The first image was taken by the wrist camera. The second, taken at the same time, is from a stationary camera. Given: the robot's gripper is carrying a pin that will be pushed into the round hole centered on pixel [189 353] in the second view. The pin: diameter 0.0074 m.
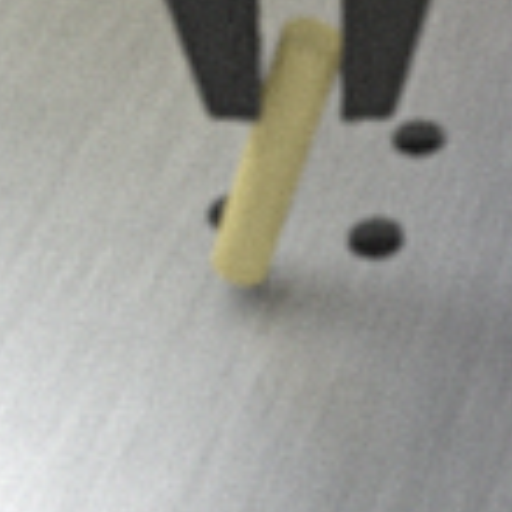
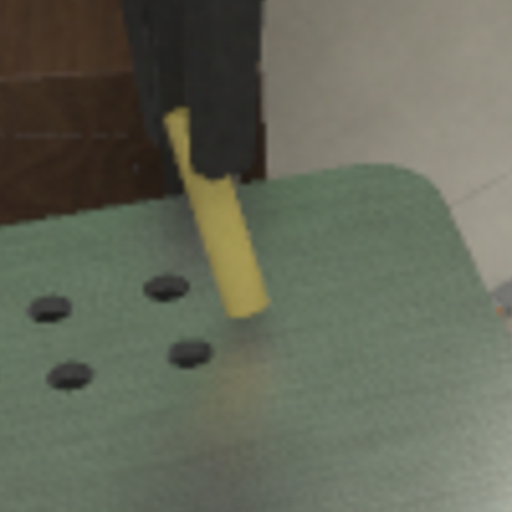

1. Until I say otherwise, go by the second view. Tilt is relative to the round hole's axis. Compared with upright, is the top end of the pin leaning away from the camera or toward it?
away
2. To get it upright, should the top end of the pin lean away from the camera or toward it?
toward
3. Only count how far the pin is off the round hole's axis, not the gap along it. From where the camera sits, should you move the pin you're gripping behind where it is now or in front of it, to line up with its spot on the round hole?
In front
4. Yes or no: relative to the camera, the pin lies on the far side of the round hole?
Yes
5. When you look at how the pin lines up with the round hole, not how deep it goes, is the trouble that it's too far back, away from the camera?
Yes
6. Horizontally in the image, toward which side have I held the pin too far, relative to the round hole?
The right.
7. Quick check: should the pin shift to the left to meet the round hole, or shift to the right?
It should shift to the left.
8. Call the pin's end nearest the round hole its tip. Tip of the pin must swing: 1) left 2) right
1
